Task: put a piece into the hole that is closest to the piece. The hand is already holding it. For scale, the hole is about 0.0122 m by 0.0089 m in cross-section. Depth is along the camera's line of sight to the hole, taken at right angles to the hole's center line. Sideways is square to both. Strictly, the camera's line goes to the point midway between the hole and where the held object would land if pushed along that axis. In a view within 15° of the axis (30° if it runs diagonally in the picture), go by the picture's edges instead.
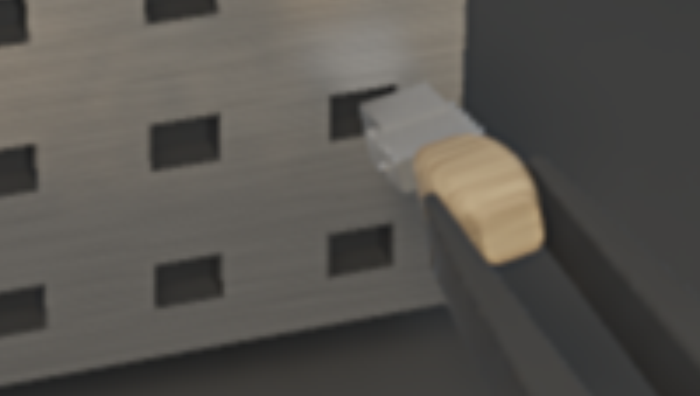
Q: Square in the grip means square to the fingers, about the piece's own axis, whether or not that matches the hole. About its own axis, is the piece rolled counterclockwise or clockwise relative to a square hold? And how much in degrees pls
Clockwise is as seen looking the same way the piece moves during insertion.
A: clockwise, 1°
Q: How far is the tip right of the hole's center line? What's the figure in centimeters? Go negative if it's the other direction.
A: 0.4
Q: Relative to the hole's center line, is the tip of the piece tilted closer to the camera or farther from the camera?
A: farther
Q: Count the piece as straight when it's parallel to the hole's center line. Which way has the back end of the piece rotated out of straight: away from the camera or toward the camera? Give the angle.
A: Toward the camera, 4°
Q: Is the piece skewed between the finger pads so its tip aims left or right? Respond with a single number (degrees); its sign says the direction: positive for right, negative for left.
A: -1
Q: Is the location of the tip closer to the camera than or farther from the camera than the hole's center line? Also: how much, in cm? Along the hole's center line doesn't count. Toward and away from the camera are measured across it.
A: farther, 0.3 cm
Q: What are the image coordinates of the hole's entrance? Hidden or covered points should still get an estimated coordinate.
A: (362, 113)
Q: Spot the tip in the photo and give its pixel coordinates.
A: (396, 115)
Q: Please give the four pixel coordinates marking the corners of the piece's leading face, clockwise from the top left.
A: (360, 104), (423, 83), (431, 126), (369, 147)
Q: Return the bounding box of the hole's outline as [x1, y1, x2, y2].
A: [328, 83, 397, 142]
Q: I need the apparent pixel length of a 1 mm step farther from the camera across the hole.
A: 5.0
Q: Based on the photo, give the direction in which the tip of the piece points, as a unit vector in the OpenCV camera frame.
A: [-0.28, -0.45, 0.85]
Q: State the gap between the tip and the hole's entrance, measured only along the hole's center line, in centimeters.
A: 0.2 cm
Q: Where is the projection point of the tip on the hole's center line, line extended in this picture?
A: (367, 118)
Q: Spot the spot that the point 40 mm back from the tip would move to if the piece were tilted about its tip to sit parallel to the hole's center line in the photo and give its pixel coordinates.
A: (489, 229)
